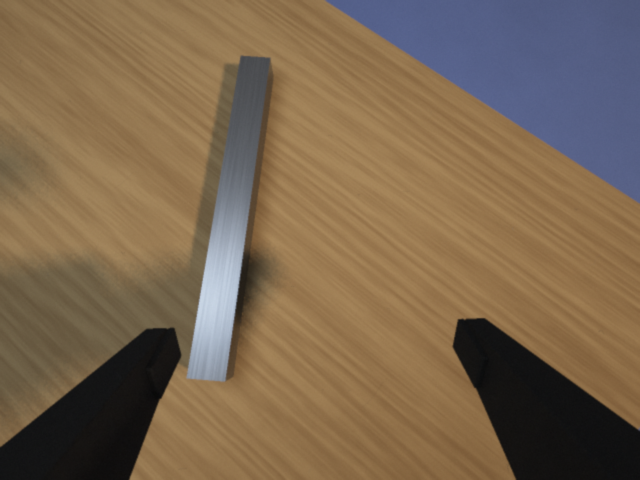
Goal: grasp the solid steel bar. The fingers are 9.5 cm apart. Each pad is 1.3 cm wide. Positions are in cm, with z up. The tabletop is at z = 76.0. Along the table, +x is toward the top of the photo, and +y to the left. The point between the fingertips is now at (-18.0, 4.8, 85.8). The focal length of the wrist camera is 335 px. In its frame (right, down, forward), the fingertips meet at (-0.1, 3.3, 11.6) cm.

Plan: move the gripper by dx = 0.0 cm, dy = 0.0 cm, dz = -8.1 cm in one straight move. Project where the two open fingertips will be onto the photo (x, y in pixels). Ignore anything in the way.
(234, 336) and (399, 330)

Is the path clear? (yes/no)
no

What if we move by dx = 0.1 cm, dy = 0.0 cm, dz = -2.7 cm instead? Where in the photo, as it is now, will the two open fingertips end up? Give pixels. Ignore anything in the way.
(204, 336) and (428, 329)

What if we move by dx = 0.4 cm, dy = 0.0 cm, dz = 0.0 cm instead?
(180, 328) and (453, 320)

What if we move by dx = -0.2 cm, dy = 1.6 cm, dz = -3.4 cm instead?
(173, 342) and (388, 336)

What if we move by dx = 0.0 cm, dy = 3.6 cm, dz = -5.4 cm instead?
(150, 337) and (341, 331)

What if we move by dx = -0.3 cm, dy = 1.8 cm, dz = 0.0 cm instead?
(126, 351) and (404, 342)

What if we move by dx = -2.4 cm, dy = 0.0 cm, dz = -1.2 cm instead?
(184, 409) and (448, 400)

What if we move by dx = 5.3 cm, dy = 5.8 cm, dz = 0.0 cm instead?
(42, 195) and (291, 189)
